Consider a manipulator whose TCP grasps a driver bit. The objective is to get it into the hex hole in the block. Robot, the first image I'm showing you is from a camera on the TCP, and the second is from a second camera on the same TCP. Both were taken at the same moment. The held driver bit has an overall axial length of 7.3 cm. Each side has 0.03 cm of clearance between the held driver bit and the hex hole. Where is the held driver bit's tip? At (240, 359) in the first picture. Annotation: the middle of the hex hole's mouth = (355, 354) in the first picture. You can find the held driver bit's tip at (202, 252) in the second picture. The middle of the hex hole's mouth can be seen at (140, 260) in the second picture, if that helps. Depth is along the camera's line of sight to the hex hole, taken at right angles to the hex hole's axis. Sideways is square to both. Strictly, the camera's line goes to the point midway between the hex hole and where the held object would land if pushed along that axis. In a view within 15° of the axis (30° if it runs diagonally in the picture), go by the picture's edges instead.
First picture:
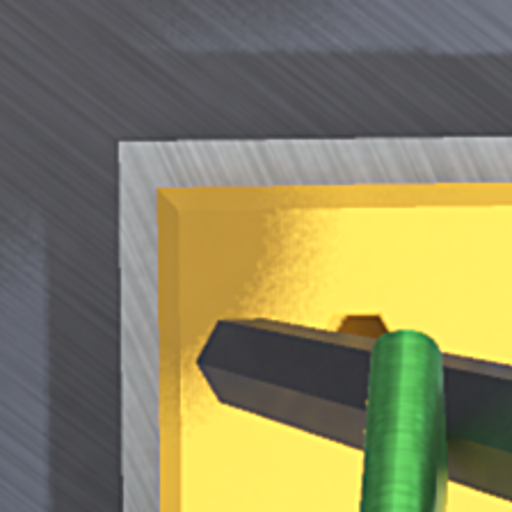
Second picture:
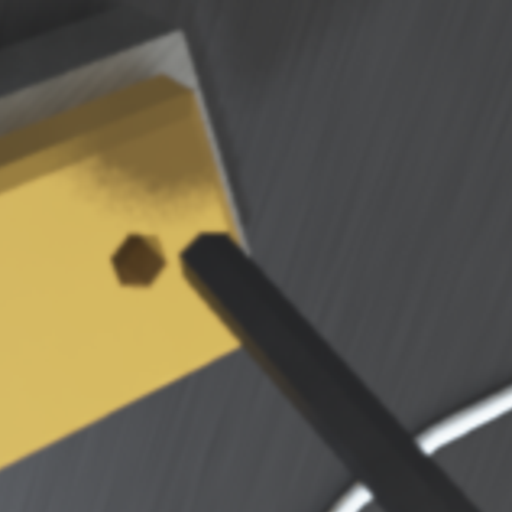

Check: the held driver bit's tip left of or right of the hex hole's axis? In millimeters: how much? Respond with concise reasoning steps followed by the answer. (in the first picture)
Leading end at (240, 359), hex hole at (355, 354)
Gap along the axis ≈ 19.9 mm
Pushed straight in, it lands at (256, 343)
Its miss has a component of 99.4 px left
Scale that way ≈ 12.12 px/mm
Offset = 99.4 / 12.12 = 8.2 mm
So: left, 8.2 mm

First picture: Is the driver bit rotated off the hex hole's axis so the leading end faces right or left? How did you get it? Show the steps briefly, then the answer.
Leading end at (240, 359)
50 mm back along its center line: (478, 422)
If it were straight, that would be at (176, 426)
The difference has a component of 300.2 px right
At about 18.98 px/mm, that's 300.2 / 18.98 = 15.8 mm
Its tail end leans asin(15.8 / 50) = 18° that way, so its leading end points left
So: left

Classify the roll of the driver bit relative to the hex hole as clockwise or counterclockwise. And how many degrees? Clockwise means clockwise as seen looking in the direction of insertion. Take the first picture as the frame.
0°

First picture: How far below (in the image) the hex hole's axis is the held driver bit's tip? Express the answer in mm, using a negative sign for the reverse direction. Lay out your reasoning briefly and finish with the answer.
Leading end at (240, 359), hex hole at (355, 354)
Gap along the axis ≈ 19.9 mm
Pushed straight in, it lands at (256, 343)
Its miss has a component of 11.9 px up in the image
Scale that way ≈ 12.08 px/mm
Offset = 11.9 / 12.08 = 1.0 mm
So: -1.0
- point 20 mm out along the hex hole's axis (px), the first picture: (351, 372)
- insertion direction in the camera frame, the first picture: [-0.07, 0.02, 1.00]
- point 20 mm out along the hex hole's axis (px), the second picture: (215, 319)
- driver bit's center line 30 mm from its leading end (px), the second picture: (359, 429)
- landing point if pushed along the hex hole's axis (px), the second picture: (126, 197)
